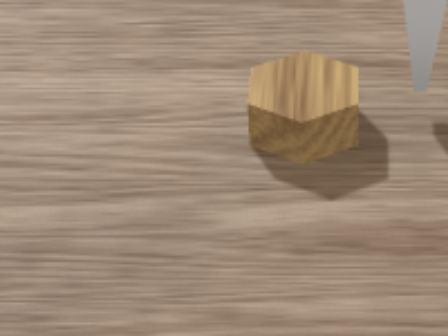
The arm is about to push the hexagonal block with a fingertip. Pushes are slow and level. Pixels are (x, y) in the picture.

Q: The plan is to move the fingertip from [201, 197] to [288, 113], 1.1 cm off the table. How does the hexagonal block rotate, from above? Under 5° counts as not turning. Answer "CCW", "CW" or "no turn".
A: no turn
